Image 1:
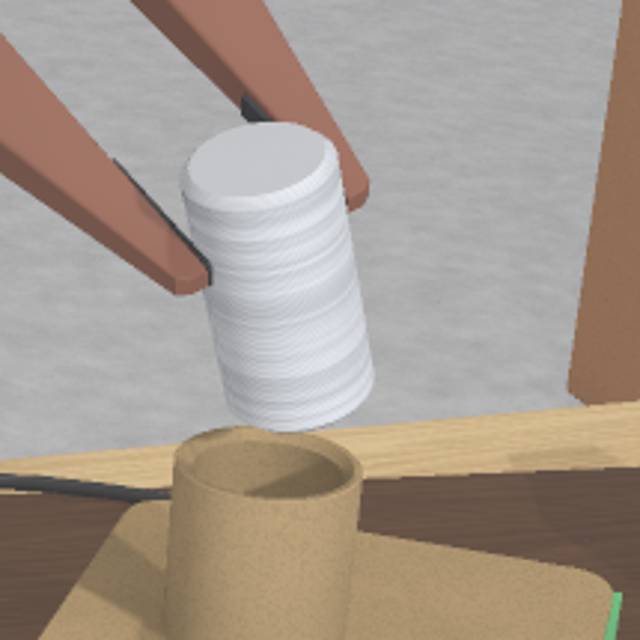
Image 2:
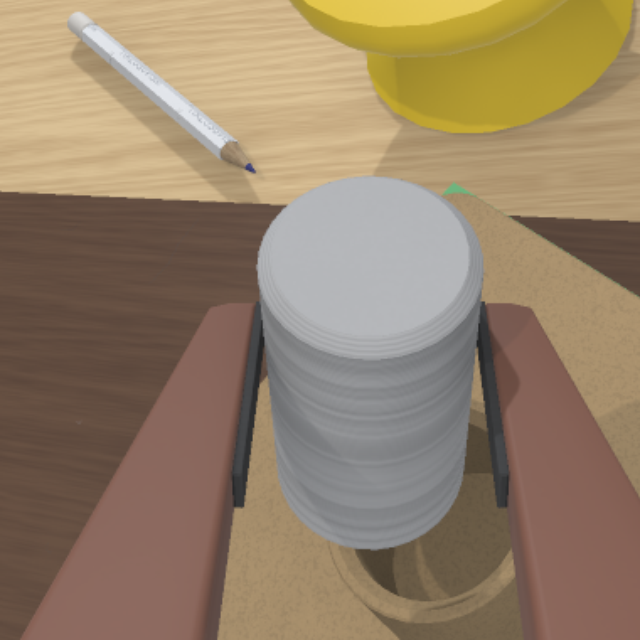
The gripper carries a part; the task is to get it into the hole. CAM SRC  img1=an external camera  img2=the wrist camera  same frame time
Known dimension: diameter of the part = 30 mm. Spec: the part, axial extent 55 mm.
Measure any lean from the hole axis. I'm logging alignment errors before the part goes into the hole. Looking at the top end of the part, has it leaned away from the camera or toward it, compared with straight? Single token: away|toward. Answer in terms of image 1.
toward

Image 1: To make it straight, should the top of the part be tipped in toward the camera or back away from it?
It should be tipped 15 degrees back away from the camera.

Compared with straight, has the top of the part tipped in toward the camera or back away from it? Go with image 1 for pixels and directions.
It has tipped 15 degrees in toward the camera.

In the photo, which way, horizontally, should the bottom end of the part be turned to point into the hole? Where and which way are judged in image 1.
Left

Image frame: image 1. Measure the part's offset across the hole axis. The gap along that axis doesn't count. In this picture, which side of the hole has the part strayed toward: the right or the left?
It has strayed toward the right.

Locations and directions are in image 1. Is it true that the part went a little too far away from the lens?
Yes

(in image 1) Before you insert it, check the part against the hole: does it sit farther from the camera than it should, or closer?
Farther

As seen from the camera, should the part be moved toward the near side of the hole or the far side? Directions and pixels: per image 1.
near
